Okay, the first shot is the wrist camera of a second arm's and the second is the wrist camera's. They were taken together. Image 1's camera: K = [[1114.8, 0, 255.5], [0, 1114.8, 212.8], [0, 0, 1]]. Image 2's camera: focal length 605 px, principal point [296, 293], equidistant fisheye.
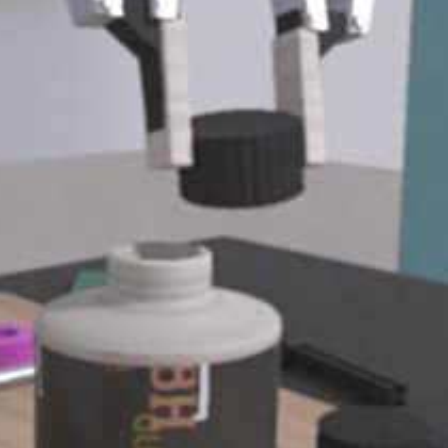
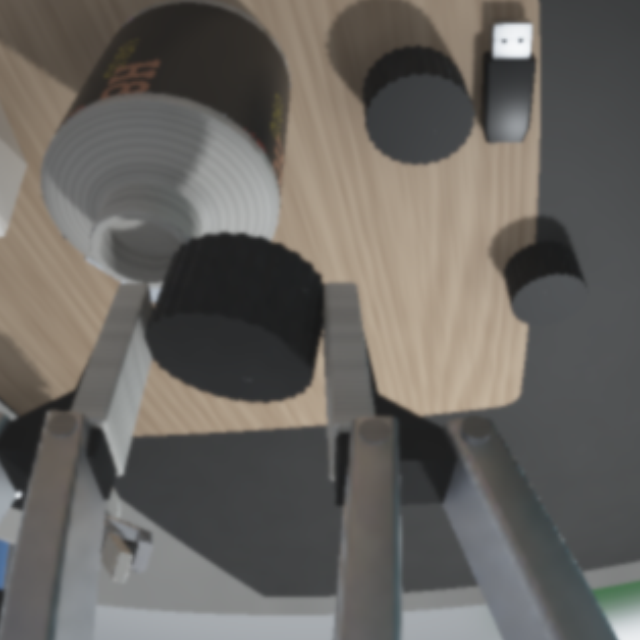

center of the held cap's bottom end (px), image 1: [241, 190]
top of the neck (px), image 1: [159, 251]
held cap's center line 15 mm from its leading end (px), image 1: [239, 135]
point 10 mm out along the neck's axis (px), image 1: [160, 212]
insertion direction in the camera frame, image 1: [-0.03, 0.98, 0.18]
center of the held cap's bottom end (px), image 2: [248, 285]
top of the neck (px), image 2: [141, 253]
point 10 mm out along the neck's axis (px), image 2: [132, 285]
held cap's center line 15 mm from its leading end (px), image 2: [231, 347]
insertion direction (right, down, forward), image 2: [0.04, -0.76, 0.64]
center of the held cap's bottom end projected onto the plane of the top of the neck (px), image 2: [253, 240]
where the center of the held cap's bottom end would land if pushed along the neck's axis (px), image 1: [240, 239]
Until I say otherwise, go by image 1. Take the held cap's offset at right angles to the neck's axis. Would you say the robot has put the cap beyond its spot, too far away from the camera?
Yes
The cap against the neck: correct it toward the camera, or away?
toward the camera
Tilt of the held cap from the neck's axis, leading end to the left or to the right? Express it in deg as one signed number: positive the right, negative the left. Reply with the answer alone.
5
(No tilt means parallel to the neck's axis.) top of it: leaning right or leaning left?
left
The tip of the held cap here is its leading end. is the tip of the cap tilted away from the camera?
yes
